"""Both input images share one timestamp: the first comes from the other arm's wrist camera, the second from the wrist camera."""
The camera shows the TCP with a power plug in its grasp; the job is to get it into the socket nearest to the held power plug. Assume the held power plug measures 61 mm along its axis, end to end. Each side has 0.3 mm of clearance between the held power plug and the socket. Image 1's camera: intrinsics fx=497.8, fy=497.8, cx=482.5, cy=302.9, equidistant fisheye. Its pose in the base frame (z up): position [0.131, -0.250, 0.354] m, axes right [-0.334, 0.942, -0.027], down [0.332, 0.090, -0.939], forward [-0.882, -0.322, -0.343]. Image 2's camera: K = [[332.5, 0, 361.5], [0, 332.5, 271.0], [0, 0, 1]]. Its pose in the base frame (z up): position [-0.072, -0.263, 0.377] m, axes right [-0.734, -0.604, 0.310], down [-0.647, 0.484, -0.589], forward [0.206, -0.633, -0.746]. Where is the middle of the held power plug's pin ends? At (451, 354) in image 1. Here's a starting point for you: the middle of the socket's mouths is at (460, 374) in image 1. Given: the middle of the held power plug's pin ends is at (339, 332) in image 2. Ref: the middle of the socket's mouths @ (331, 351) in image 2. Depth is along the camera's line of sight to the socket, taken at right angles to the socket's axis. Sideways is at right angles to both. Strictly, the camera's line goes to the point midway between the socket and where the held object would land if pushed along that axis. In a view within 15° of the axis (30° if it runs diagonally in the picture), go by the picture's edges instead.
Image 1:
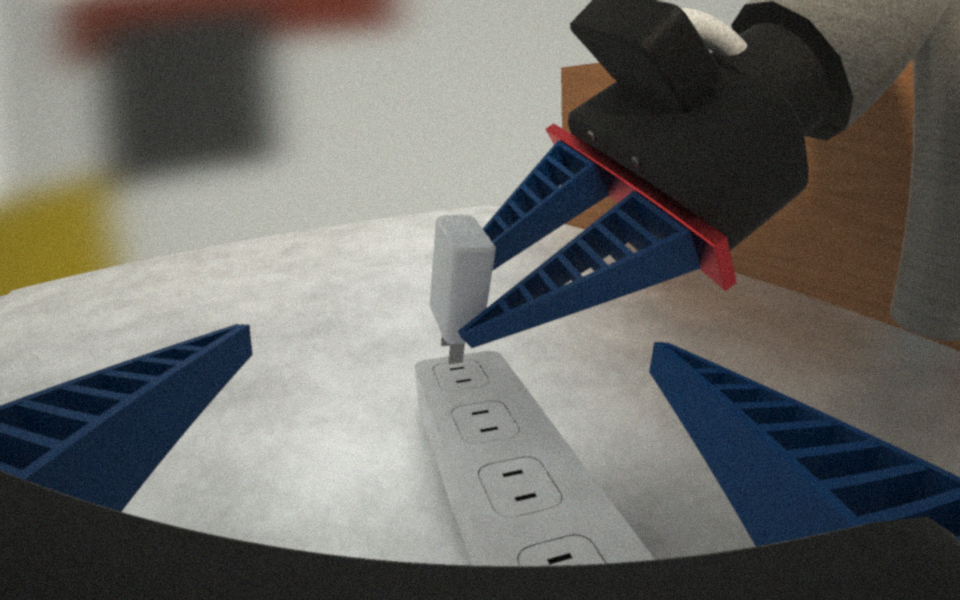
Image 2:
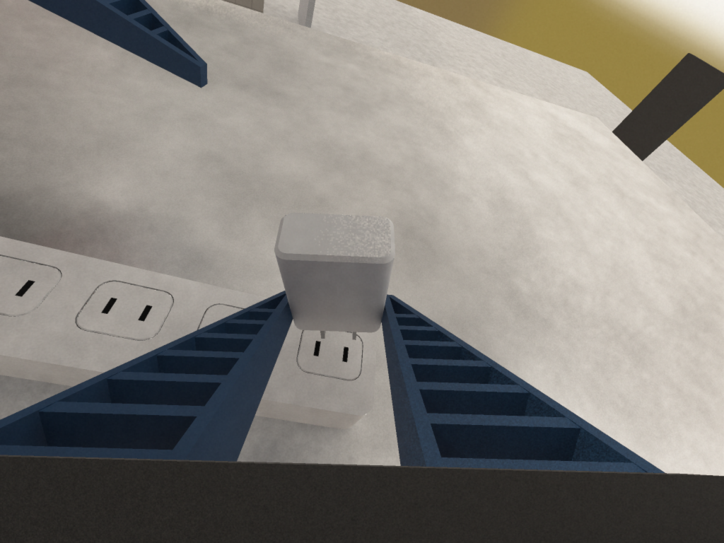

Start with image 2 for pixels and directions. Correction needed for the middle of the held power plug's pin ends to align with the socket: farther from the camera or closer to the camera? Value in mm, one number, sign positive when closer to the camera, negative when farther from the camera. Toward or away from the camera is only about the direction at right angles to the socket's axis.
3.4
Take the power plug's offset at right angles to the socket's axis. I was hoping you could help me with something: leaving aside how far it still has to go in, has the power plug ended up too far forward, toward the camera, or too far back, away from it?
back
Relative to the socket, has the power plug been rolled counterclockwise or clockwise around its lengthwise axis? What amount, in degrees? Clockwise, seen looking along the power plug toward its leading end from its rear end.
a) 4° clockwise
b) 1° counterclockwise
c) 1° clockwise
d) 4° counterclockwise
d
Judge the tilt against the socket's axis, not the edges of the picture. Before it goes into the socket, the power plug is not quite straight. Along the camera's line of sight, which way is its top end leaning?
Toward the camera
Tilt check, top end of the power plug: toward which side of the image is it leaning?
Left
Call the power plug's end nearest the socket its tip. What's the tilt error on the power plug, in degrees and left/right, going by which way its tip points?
13° right
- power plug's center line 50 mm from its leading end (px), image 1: (461, 256)
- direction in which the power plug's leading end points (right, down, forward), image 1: [-0.12, 0.83, 0.55]
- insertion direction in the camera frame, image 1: [0.03, 0.94, 0.34]
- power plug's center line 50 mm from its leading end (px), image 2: (336, 260)
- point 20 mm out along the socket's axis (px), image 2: (343, 330)
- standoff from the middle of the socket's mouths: 11.1 mm
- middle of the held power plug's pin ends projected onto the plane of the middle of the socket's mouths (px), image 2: (332, 343)
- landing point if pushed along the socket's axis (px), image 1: (452, 375)
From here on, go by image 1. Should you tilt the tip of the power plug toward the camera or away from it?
toward
